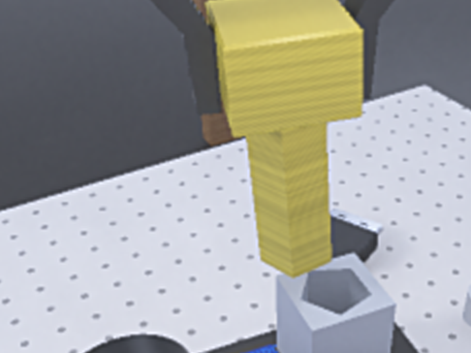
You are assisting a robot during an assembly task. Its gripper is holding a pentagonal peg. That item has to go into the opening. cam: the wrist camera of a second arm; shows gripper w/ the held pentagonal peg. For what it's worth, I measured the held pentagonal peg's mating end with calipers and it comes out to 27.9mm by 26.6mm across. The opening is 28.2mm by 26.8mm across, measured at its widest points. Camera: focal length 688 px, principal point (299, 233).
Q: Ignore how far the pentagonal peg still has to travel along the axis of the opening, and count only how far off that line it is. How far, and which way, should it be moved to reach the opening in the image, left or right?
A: 15 mm right
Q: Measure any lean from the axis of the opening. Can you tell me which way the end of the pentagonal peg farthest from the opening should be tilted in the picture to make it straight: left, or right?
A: Right
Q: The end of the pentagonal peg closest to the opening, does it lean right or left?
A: It leans right.
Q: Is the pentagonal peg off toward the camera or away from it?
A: away
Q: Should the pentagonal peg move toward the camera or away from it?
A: toward
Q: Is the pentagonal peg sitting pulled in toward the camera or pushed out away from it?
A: Pushed out away from the camera, 8 mm.
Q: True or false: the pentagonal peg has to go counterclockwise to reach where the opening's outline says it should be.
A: True.
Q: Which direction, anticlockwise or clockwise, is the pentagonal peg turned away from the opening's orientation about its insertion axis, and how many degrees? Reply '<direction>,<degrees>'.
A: clockwise,12
